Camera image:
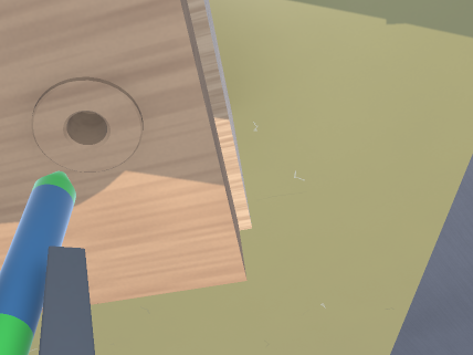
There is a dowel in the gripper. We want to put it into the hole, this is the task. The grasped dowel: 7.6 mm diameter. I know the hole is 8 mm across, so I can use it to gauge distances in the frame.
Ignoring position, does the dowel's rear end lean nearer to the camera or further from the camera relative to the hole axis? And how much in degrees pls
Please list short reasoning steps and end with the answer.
If it were straight, the dowel would be seen about 40° from end-on
It's seen about 40° from end-on
Its rear end leans 40 - 40 = 0°
Answer: 0 degrees
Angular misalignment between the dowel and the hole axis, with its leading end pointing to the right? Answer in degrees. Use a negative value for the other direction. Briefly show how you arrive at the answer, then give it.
Leading end at (60, 176)
30 mm back along its center line: (15, 305)
If it were straight, that would be at (39, 311)
The difference has a component of 24.0 px to the left
At about 7.03 px/mm, that's 24.0 / 7.03 = 3.4 mm
Its rear end leans asin(3.4 / 30) = 7° that way, so its leading end points to the right
Answer: +7
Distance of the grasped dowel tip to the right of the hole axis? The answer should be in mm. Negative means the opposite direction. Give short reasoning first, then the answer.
Leading end at (60, 176), hole at (86, 130)
Gap along the axis ≈ 14.3 mm
Pushed straight in, it lands at (67, 129)
Its miss has a component of 19.0 px to the left
Scale that way ≈ 5.15 px/mm
Offset = 19.0 / 5.15 = 3.7 mm
Answer: -3.7
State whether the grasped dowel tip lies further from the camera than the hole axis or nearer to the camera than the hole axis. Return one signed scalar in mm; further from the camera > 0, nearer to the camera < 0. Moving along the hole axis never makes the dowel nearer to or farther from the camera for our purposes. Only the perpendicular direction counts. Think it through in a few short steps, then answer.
Leading end at (60, 176), hole at (86, 130)
Gap along the axis ≈ 14.3 mm
Pushed straight in, it lands at (67, 129)
Its miss has a component of 2.0 px further from the camera
Scale that way ≈ 4.21 px/mm
Offset = 2.0 / 4.21 = 0.5 mm
Answer: +0.5
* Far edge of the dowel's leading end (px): (59, 182)
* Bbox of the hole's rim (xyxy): [66, 113, 107, 146]
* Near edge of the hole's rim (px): (89, 113)
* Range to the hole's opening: 12.2 cm
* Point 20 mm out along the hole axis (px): (78, 199)
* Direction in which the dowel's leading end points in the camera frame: [0.18, -0.65, 0.73]
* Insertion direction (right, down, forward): [0.07, -0.68, 0.73]
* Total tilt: 7 degrees
